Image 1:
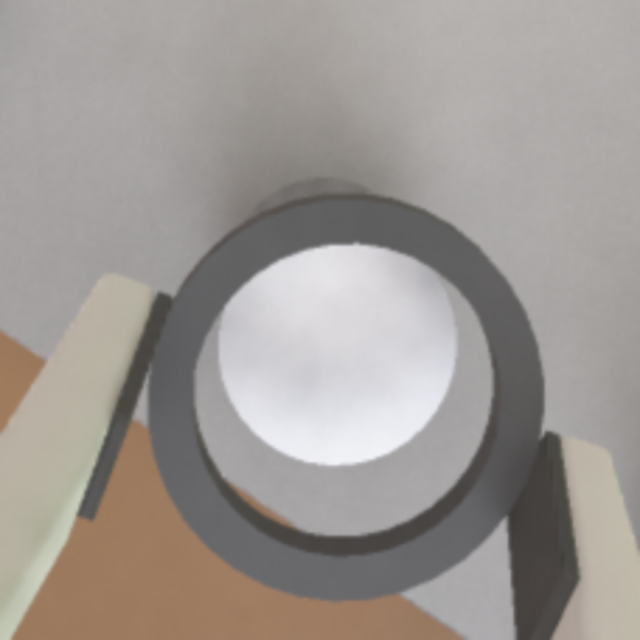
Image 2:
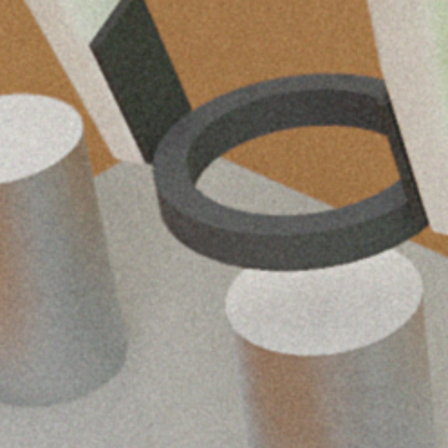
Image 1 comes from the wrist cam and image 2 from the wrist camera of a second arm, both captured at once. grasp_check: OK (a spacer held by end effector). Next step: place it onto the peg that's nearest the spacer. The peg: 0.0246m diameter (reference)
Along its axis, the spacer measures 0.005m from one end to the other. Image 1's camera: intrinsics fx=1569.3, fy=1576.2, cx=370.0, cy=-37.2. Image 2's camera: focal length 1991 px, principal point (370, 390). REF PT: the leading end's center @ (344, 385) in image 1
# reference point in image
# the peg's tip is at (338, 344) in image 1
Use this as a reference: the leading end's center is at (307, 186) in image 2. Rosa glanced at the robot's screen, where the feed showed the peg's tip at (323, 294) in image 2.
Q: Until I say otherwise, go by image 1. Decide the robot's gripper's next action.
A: It's lined up and straight, so guide it straight on.
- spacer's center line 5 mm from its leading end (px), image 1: (347, 399)
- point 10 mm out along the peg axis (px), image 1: (342, 367)
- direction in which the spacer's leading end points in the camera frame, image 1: [-0.07, 0.01, 1.00]
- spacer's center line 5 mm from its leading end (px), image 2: (303, 150)
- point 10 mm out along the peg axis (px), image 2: (314, 227)
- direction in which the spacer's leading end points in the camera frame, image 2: [0.09, 0.78, 0.62]
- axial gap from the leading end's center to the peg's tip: 16 mm
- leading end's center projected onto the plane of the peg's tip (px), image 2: (322, 295)
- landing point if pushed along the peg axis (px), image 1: (336, 346)

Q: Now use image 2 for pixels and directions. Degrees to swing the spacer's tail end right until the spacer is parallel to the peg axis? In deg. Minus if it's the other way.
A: 0
